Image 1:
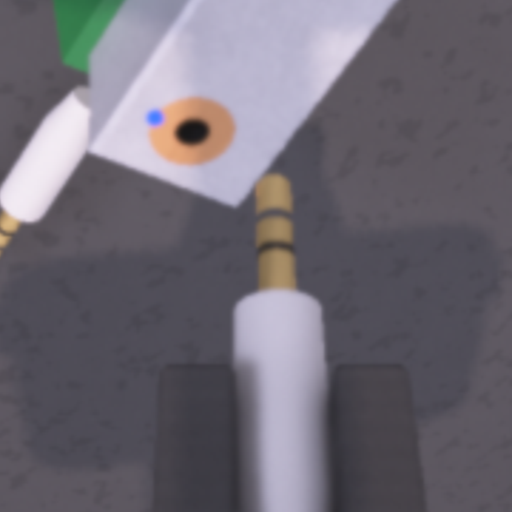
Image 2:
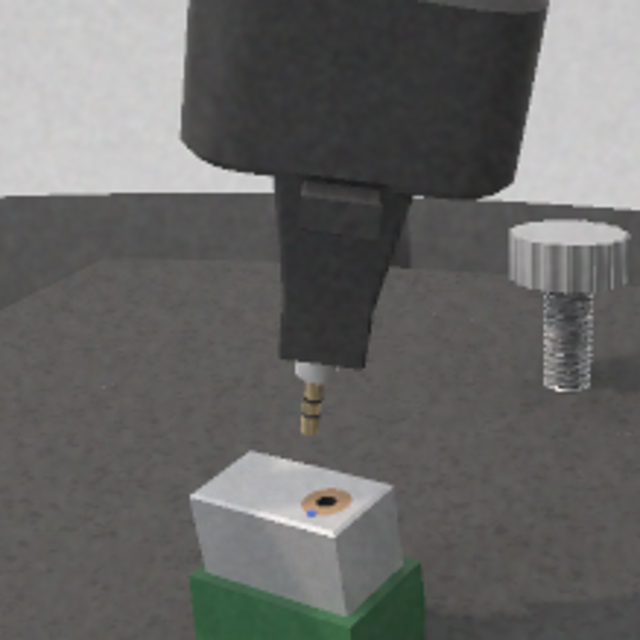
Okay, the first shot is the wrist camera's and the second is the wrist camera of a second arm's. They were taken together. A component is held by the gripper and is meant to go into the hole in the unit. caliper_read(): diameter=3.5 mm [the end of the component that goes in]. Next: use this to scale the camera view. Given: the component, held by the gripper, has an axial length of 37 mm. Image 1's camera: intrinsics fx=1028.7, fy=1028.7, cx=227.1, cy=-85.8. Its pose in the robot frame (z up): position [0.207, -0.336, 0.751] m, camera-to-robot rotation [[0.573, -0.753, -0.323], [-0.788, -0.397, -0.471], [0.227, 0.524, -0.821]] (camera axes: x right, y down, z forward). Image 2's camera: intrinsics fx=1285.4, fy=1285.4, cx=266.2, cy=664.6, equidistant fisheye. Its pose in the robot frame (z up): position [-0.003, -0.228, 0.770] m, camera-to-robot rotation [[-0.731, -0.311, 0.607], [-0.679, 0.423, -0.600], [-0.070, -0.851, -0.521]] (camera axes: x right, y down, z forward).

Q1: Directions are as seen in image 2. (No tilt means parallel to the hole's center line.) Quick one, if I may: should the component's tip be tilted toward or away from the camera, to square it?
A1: Toward
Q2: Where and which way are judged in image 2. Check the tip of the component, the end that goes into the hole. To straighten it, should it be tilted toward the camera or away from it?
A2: Toward the camera
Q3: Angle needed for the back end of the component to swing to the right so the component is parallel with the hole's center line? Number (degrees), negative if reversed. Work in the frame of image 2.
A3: -13.4
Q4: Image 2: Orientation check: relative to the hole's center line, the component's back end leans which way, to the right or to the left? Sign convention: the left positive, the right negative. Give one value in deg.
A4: -13.4
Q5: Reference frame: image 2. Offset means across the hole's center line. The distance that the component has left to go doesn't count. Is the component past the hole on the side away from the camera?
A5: Yes
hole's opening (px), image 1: (192, 131)
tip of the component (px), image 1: (273, 180)
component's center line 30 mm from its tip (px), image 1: (285, 498)
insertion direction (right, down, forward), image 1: [-0.11, -0.47, 0.88]
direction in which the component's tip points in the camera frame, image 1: [0.00, -0.68, 0.73]
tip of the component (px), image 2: (308, 432)
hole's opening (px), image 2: (326, 501)
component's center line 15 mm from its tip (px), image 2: (317, 367)
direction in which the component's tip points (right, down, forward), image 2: [-0.08, 0.70, 0.71]
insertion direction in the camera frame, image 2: [0.16, 0.78, 0.61]
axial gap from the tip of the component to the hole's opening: 11.6 mm
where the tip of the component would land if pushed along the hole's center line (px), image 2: (316, 483)
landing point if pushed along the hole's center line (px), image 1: (258, 109)
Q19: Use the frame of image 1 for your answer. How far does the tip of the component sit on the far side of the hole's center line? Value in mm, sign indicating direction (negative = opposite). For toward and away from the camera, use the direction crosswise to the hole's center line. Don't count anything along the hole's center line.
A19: -1.6
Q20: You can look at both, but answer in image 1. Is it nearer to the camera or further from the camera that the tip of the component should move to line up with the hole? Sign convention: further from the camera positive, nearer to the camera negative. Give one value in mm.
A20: +1.6
